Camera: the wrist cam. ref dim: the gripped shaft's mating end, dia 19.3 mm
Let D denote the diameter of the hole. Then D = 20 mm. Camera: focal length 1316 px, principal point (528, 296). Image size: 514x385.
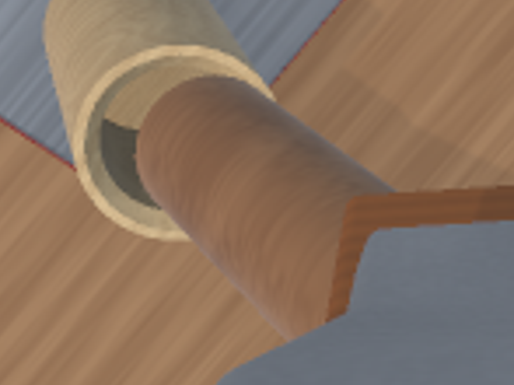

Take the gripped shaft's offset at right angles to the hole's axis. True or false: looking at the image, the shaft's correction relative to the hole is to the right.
False
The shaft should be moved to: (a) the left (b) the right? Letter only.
a
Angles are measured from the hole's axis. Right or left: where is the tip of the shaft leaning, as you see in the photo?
left
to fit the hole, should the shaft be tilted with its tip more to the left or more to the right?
right
